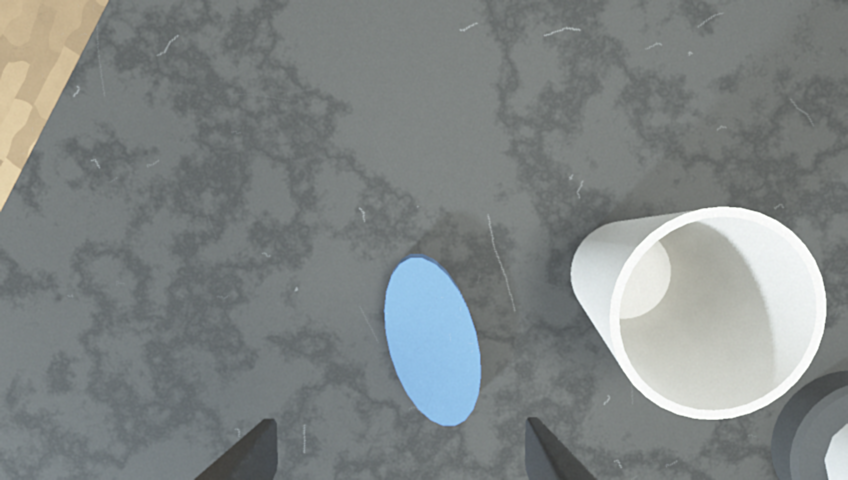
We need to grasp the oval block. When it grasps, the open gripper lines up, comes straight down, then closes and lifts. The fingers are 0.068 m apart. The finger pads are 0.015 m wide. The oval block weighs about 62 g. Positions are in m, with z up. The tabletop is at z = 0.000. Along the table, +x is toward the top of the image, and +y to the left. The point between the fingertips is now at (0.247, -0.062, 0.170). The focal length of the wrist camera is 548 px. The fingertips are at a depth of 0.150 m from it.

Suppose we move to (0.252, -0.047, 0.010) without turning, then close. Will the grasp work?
No.
